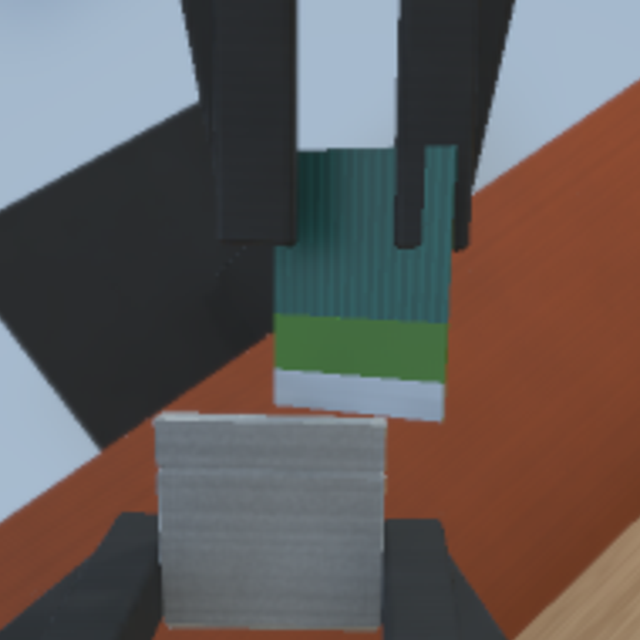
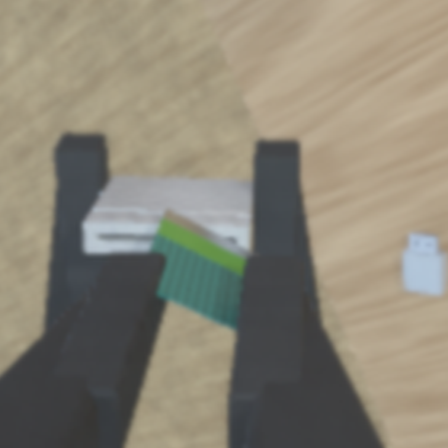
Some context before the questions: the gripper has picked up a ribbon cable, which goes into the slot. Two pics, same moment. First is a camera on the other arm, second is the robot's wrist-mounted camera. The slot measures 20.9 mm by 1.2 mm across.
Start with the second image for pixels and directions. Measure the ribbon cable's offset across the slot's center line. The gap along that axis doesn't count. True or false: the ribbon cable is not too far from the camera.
True

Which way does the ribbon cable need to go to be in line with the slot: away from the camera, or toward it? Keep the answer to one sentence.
It needs to go away from the camera.

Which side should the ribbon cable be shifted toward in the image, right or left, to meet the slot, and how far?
Left, 9 mm

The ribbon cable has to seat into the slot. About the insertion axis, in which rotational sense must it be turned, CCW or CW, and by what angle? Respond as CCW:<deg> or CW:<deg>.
CCW:27

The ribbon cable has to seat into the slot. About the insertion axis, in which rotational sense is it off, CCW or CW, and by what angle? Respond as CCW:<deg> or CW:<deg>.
CW:27

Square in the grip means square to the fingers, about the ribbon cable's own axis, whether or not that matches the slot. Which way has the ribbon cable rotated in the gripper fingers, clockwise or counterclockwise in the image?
Clockwise

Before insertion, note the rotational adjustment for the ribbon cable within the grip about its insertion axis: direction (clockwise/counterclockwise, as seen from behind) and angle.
Counterclockwise, 27°

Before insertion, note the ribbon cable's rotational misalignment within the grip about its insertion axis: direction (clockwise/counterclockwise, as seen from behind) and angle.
Clockwise, 27°
